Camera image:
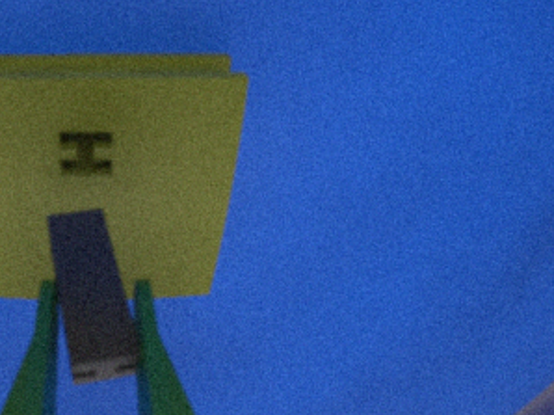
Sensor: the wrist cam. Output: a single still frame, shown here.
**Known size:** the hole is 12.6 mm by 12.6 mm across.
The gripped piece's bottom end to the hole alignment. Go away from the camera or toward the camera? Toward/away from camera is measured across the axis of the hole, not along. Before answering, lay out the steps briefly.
Leading end at (75, 228), hole at (85, 156)
Gap along the axis ≈ 16.8 mm
Pushed straight in, it lands at (77, 185)
Its miss has a component of 30.1 px away from the camera
Scale that way ≈ 3.32 px/mm
Offset = 30.1 / 3.32 = 9.1 mm
So: toward
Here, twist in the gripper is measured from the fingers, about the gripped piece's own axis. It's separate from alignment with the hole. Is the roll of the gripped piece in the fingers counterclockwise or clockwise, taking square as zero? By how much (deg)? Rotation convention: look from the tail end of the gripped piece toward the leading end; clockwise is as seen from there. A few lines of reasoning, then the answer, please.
Across its leading end, its midline runs from (48, 231) to (101, 224)
Square in the fingers, that would run from (48, 232) to (101, 224)
So it's rolled about 1° clockwise
So: clockwise, 1°
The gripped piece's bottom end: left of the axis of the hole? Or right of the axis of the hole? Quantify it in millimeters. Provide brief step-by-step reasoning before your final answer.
Leading end at (75, 228), hole at (85, 156)
Gap along the axis ≈ 16.8 mm
Pushed straight in, it lands at (77, 185)
Its miss has a component of 7.3 px left
Scale that way ≈ 4.0 px/mm
Offset = 7.3 / 4.0 = 1.8 mm
So: left, 1.8 mm
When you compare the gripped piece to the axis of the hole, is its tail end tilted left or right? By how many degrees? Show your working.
Leading end at (75, 228)
30 mm back along its center line: (101, 351)
If it were straight, that would be at (70, 337)
The difference has a component of 32.1 px right
At about 5.64 px/mm, that's 32.1 / 5.64 = 5.7 mm
Its tail end leans asin(5.7 / 30) = 11° that way, so its leading end points left
So: right, 11°
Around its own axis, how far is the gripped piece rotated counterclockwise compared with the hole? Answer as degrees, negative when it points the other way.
0
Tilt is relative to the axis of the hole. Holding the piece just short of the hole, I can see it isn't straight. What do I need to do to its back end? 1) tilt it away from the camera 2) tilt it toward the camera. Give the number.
2
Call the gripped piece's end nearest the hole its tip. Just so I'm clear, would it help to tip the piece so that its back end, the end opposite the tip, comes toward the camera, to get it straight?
Yes
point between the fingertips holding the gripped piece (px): (95, 289)
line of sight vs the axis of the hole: 31°
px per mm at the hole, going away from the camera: 3.5
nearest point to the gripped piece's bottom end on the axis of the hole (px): (84, 196)
